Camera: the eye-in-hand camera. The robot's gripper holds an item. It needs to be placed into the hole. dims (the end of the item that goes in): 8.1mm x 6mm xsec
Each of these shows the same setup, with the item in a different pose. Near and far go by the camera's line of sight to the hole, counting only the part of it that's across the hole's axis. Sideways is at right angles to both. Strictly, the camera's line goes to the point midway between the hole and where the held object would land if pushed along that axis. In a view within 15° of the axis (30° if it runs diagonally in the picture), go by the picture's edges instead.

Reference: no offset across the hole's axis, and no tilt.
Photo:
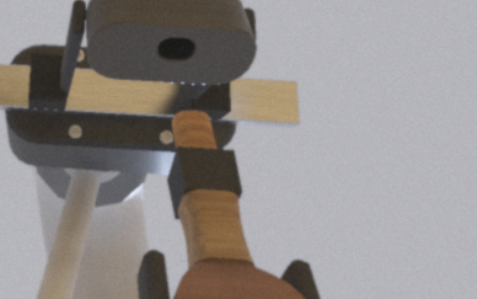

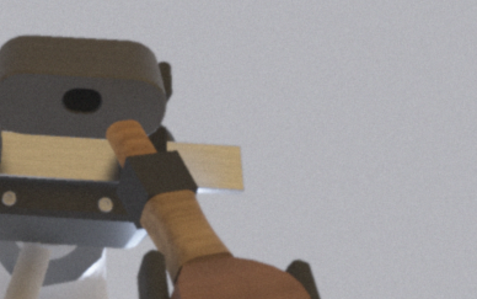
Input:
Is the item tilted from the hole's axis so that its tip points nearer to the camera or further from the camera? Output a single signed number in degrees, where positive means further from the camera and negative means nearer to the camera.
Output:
-6
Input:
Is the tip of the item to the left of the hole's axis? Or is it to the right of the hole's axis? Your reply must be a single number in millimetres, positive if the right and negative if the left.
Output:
8
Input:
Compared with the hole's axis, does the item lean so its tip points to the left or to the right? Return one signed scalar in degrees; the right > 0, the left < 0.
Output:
-17
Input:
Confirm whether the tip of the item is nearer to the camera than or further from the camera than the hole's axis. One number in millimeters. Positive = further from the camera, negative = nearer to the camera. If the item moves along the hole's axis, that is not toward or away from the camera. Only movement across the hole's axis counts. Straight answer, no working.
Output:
2
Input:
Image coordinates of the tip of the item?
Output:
(122, 130)
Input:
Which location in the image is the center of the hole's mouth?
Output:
(82, 101)
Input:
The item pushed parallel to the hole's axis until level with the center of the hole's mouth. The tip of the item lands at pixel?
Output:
(119, 103)
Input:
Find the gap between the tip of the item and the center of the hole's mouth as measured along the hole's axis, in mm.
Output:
10 mm

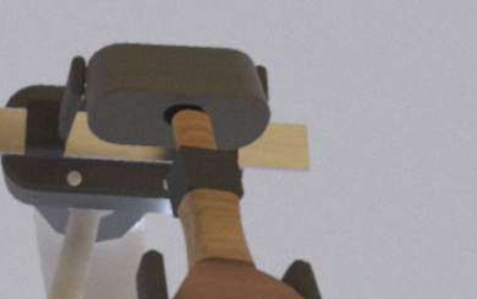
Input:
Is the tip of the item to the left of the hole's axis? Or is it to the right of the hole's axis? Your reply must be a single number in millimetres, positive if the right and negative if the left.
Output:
1
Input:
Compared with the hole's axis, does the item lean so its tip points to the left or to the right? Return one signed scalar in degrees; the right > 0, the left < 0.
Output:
0
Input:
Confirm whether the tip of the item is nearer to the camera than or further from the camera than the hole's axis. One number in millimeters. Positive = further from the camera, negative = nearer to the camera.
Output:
-4
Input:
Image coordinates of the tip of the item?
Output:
(190, 120)
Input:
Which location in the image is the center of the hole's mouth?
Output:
(183, 115)
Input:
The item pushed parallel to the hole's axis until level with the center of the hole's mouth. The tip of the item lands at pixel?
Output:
(187, 104)
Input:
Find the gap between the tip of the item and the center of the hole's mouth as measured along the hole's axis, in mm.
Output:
5 mm

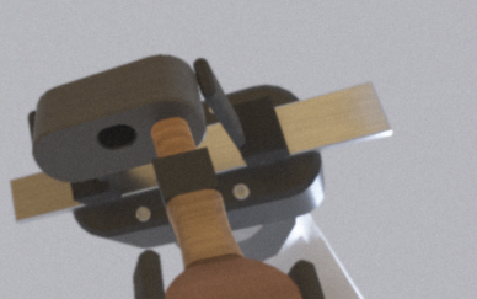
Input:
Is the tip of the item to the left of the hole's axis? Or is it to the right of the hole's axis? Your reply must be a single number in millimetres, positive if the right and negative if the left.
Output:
12
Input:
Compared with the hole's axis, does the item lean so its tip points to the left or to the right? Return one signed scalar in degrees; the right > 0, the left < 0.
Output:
-7
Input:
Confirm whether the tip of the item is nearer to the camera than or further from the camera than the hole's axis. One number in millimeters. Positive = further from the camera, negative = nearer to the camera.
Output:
-4
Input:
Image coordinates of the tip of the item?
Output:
(169, 128)
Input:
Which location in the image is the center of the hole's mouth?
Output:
(116, 137)
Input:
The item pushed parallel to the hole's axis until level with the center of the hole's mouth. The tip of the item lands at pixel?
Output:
(168, 120)
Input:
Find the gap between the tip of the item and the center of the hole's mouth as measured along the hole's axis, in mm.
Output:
2 mm

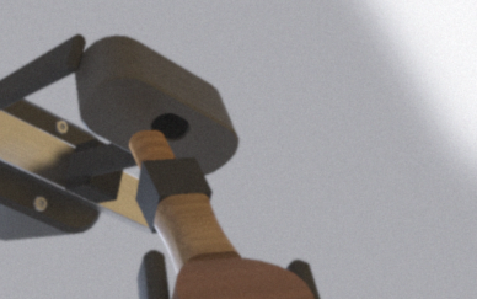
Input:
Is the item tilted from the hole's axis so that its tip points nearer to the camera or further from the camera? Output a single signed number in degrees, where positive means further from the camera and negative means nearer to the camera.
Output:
2
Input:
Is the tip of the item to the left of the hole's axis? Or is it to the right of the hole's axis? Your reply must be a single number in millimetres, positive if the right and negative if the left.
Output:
-6
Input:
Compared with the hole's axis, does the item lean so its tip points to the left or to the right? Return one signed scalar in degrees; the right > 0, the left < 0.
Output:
-8
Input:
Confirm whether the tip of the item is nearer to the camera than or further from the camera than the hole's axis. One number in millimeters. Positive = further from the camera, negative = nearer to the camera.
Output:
-3
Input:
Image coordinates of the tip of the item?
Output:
(146, 140)
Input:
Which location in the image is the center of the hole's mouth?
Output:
(170, 127)
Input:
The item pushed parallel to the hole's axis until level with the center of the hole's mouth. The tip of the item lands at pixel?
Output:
(142, 125)
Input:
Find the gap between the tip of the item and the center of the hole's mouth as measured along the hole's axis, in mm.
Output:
5 mm

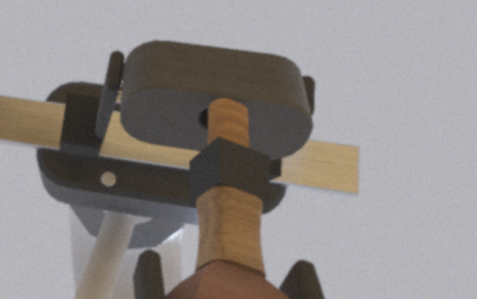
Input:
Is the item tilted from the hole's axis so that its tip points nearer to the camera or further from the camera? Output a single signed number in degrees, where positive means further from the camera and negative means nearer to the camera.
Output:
-7
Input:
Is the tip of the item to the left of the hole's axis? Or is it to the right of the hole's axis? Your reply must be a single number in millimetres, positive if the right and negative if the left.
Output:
2
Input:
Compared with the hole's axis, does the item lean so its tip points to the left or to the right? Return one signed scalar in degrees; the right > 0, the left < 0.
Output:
4
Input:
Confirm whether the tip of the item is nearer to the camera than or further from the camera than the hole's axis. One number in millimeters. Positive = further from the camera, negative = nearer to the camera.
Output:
-6
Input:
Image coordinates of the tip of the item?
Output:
(228, 108)
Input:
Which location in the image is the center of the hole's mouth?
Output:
(220, 119)
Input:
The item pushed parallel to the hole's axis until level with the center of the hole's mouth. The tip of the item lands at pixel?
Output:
(227, 100)
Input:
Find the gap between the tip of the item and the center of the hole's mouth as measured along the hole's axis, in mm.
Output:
2 mm

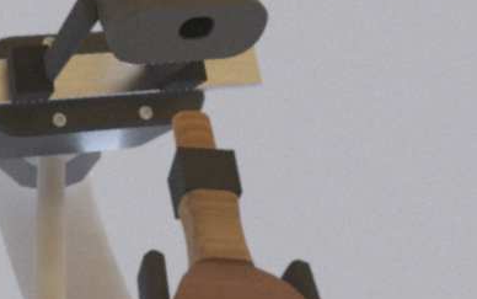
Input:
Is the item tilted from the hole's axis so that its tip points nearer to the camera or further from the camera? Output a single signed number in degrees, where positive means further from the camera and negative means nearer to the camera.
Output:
8
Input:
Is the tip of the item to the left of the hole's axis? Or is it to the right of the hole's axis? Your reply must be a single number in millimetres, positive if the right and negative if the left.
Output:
-11
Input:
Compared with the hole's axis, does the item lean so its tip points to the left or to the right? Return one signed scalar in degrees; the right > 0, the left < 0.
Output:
10
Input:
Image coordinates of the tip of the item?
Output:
(190, 120)
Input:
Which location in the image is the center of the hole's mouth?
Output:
(196, 28)
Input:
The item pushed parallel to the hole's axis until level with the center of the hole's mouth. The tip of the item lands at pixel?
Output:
(149, 37)
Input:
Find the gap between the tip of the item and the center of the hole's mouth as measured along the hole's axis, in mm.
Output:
28 mm

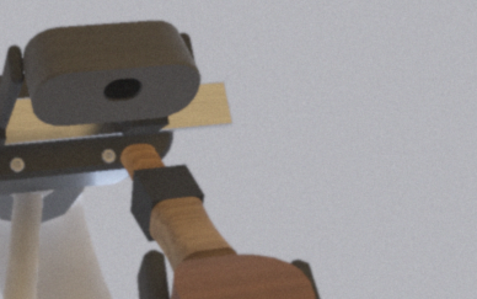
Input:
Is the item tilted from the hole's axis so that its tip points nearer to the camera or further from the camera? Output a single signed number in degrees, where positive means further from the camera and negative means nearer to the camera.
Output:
15
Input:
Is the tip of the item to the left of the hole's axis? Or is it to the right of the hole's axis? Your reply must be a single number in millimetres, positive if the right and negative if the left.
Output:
-2
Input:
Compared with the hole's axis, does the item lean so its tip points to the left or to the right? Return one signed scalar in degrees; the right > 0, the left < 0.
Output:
-7
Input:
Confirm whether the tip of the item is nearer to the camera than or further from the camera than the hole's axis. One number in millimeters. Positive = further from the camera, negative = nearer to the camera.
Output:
5
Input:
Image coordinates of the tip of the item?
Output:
(137, 154)
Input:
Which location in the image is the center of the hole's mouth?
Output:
(122, 89)
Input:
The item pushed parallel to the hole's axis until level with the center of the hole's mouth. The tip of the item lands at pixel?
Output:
(120, 106)
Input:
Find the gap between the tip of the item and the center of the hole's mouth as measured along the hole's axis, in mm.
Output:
15 mm
